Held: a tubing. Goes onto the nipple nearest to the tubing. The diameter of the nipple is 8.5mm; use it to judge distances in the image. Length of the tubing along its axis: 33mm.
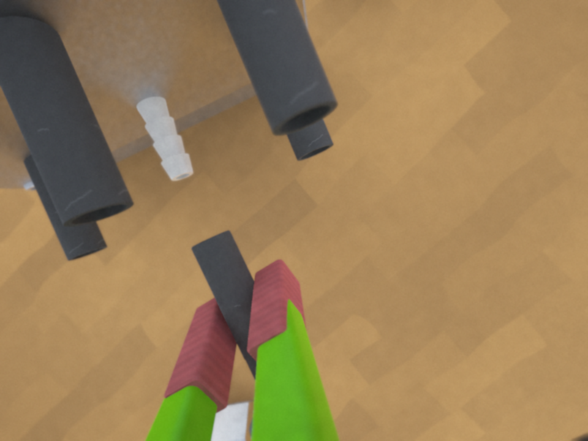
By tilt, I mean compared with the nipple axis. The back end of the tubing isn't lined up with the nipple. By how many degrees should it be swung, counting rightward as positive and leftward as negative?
-2°
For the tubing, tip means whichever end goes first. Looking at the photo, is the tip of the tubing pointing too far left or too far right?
It's pointing too far left.
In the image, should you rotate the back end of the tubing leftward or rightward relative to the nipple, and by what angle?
Leftward, 2°
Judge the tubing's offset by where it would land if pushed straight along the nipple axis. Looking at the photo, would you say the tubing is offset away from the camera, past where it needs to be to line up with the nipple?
No
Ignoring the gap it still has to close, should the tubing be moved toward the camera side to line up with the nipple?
No
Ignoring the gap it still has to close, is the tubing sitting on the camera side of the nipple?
Yes
